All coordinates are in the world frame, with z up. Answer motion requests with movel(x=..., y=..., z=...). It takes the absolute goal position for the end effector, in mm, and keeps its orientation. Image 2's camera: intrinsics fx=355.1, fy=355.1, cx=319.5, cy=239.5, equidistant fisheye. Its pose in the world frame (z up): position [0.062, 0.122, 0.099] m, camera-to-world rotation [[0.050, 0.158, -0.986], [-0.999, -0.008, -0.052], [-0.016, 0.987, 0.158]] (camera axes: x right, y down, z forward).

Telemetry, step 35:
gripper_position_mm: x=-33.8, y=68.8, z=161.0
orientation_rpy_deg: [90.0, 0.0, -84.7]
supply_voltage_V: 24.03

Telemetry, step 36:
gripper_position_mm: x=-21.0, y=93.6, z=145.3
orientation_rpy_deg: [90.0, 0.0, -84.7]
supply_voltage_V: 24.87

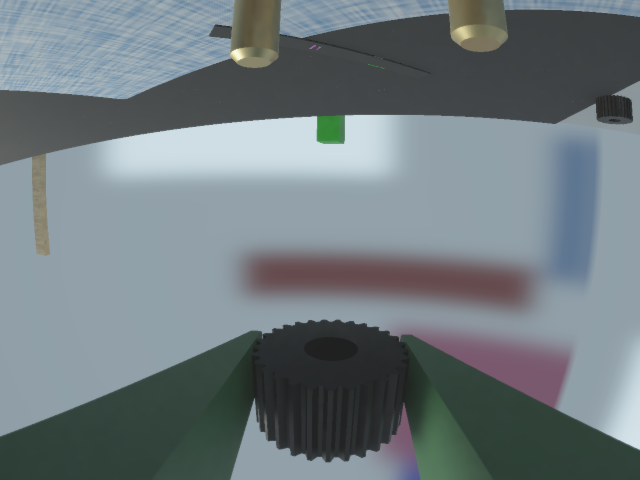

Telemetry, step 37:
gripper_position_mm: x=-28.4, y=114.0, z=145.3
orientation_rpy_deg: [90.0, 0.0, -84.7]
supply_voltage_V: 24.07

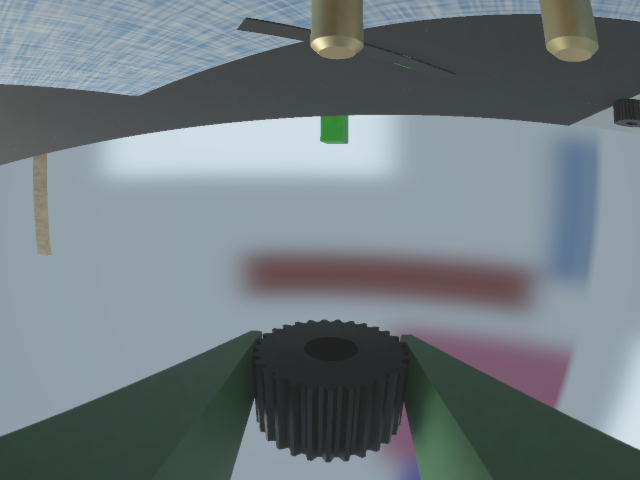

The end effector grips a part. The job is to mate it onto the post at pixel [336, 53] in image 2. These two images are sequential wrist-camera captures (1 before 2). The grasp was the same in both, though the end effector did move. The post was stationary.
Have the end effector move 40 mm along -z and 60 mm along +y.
movel(x=-28.4, y=174.0, z=105.3)
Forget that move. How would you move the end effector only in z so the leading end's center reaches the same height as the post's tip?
movel(x=-28.4, y=114.0, z=73.7)
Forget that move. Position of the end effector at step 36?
x=-21.0, y=93.6, z=145.3
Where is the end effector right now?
x=-28.4, y=114.0, z=145.3
